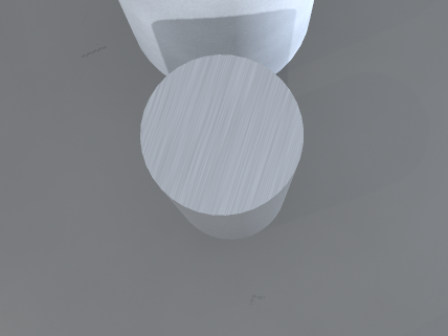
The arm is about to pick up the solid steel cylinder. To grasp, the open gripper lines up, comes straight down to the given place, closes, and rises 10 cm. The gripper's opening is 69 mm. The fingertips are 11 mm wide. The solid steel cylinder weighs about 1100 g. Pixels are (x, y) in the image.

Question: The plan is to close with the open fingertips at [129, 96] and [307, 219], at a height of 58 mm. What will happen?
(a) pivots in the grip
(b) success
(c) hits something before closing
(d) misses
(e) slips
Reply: b
